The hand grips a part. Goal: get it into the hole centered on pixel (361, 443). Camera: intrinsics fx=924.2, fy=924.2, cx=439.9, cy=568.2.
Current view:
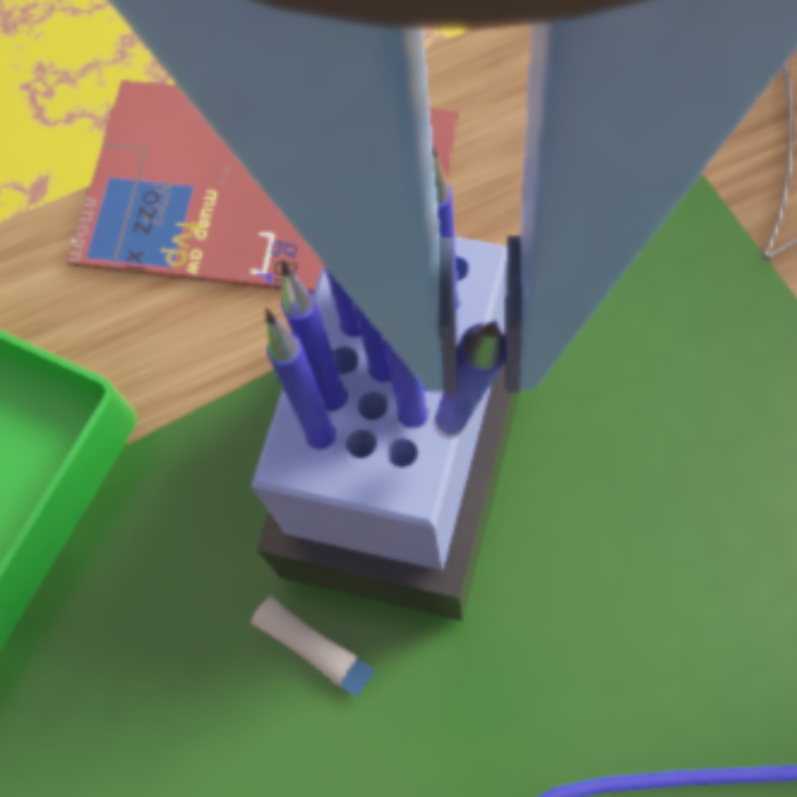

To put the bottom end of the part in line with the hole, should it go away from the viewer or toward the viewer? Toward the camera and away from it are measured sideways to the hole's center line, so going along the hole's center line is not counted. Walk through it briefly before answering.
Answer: Bottom at (448,424), hole at (361,443)
Gap along the axis ≈ 16.1 mm
Pushed straight in, it lands at (451,448)
Its miss has a component of 23.0 px toward the viewer
Scale that way ≈ 3.34 px/mm
Offset = 23.0 / 3.34 = 6.9 mm
=> Away
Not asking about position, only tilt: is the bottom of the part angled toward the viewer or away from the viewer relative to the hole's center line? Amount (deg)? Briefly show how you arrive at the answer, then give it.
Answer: Bottom at (448,424)
50 mm back along its center line: (463,391)
If it were straight, that would be at (439,324)
The difference has a component of 65.6 px toward the viewer
At about 4.37 px/mm, that's 65.6 / 4.37 = 15.0 mm
Its top leans asin(15.0 / 50) = 17° that way, so its bottom points away from the viewer
=> Away, 17°
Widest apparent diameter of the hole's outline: 32 px
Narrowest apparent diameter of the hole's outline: 29 px
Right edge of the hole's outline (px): (376,440)
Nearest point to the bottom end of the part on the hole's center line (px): (353,419)
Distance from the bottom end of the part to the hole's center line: 25.0 mm
